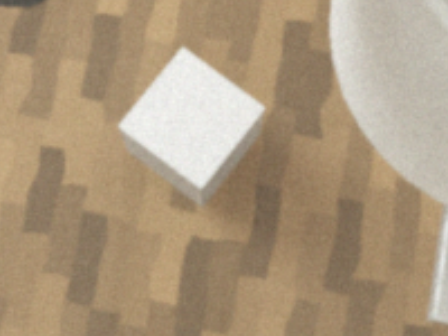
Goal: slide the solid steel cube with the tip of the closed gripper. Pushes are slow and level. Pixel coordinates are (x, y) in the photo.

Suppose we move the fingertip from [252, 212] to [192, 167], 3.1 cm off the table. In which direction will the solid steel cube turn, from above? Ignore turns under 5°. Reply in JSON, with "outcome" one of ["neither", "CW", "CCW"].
{"outcome": "CW"}
